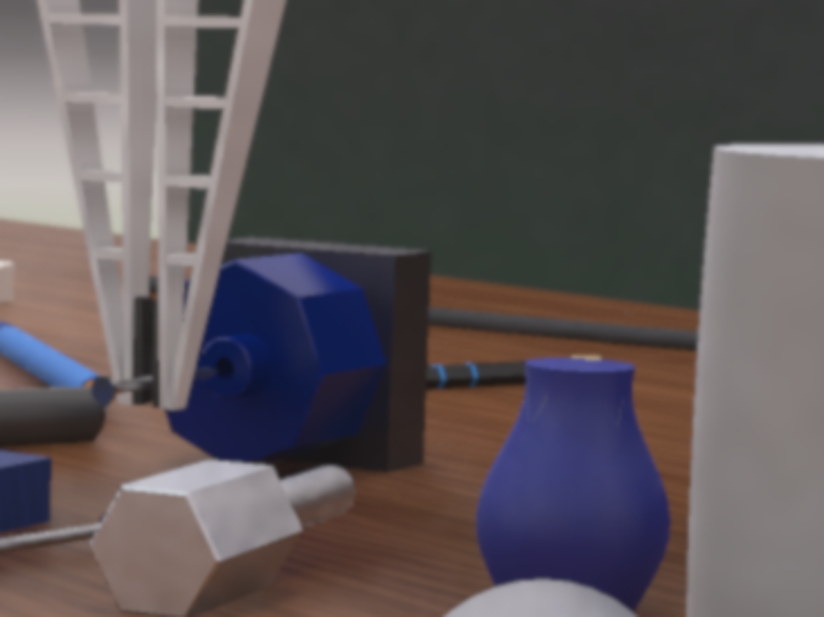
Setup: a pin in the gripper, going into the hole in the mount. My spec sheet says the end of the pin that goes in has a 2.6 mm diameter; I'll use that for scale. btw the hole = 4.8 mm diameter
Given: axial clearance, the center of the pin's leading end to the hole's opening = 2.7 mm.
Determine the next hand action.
It's lined up and straight, so guide it straight in.
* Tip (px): (217, 371)
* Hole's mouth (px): (224, 368)
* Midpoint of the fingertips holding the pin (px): (151, 405)
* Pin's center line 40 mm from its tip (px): (103, 389)
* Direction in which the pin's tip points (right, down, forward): [0.54, -0.14, 0.83]
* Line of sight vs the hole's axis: 34 degrees
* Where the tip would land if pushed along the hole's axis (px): (224, 370)
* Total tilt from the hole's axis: 0 degrees
